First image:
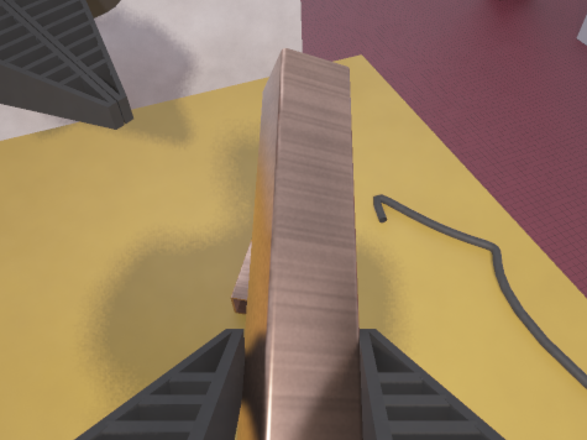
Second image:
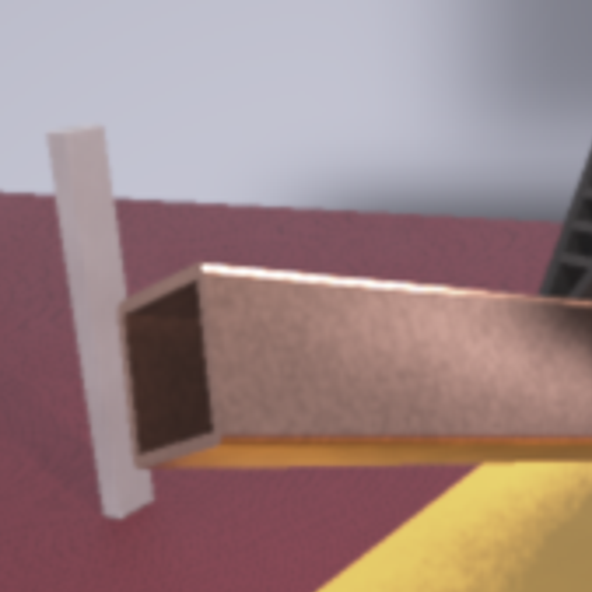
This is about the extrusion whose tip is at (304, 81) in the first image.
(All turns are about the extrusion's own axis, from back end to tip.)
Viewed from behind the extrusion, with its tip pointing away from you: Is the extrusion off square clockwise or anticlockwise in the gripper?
clockwise
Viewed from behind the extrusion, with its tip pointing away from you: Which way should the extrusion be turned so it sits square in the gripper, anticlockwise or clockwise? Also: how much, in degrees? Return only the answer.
anticlockwise, 22.4°
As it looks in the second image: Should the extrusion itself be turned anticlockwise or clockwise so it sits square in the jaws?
clockwise
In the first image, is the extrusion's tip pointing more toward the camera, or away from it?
away
